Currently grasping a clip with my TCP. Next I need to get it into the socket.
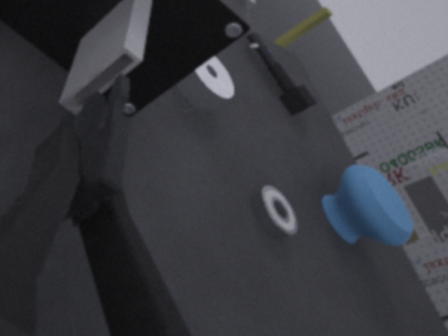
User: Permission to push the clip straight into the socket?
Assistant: Not yet. Turn the clip 4.0 degrees counterclockwise, as seen from its tail end. Then slide it straight in.
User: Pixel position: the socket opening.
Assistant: (98, 83)
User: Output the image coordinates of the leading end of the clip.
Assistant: (95, 97)
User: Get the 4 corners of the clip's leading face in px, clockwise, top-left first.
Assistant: (63, 113), (121, 72), (130, 80), (71, 120)
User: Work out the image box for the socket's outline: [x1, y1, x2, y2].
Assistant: [65, 52, 134, 110]
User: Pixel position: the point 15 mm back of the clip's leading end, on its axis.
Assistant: (87, 126)
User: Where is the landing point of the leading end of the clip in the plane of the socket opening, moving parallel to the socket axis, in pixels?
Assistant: (98, 83)
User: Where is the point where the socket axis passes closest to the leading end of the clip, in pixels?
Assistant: (94, 97)
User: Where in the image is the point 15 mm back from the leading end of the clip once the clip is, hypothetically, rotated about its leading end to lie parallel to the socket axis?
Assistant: (87, 126)
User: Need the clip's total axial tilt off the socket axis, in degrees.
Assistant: 0.3
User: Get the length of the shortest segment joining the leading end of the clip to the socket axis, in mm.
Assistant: 0.3
